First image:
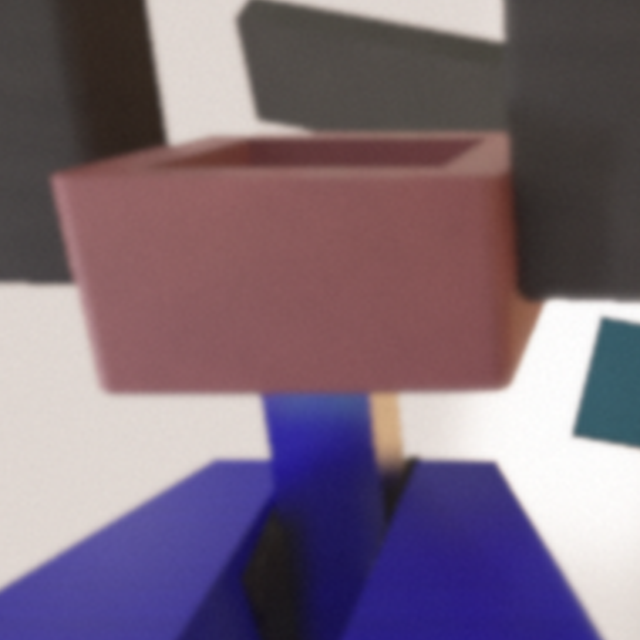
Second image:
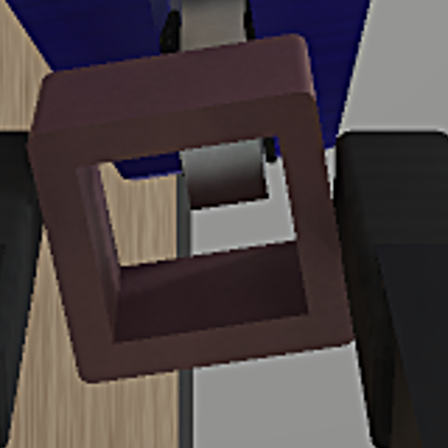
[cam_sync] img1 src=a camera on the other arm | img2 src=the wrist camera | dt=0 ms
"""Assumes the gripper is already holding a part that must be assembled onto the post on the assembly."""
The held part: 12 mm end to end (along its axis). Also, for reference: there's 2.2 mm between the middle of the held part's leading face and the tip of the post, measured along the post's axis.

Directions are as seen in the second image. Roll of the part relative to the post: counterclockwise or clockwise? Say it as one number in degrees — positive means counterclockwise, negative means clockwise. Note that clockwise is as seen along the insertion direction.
0.0
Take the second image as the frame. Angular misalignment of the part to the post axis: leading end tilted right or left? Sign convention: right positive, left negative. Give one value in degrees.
-0.2
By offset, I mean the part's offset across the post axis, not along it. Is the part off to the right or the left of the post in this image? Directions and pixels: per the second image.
The left
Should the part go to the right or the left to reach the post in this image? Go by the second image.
The right
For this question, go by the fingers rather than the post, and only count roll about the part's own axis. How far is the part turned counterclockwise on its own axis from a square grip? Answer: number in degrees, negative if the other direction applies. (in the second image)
+10.0
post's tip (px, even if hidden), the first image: (328, 365)
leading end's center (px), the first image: (356, 340)
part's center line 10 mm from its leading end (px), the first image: (338, 187)
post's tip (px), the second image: (223, 169)
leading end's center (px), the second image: (194, 171)
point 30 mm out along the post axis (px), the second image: (229, 364)
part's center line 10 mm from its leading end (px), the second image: (193, 228)
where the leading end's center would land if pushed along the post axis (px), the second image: (194, 160)
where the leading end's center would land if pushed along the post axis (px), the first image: (360, 371)
